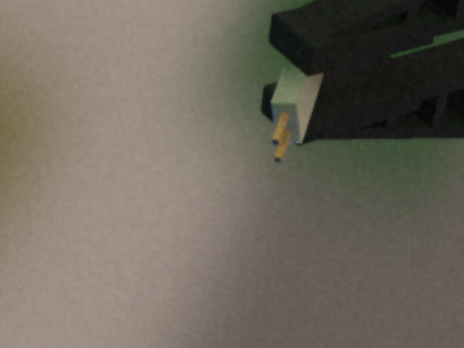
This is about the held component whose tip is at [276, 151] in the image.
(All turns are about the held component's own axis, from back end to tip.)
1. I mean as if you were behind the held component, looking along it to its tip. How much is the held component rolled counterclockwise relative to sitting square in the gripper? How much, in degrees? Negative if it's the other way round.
-12
